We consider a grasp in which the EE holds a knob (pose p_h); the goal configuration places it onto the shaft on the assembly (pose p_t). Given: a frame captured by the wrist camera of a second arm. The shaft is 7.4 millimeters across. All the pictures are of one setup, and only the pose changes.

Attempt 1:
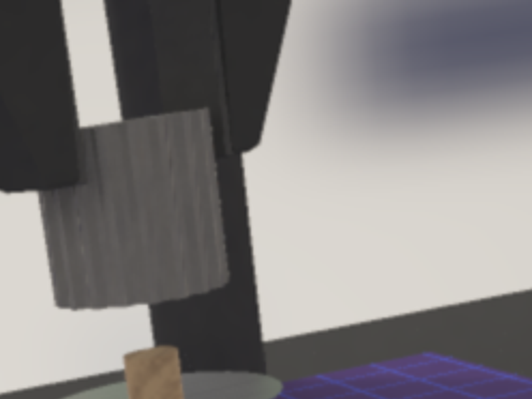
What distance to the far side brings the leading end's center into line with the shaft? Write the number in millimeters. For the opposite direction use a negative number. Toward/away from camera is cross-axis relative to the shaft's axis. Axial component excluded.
0.0
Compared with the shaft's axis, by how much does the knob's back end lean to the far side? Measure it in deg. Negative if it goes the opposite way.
0
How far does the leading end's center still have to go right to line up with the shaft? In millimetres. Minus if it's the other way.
0.0
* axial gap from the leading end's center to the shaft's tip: 8.1 mm

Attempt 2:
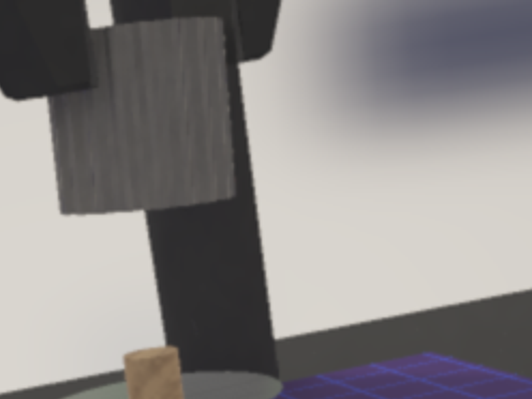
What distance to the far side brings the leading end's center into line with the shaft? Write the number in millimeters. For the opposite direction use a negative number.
-2.3
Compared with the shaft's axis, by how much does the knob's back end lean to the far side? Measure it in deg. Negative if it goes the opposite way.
+1
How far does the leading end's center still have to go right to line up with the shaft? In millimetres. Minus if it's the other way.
-2.3
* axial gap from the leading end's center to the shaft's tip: 19.2 mm
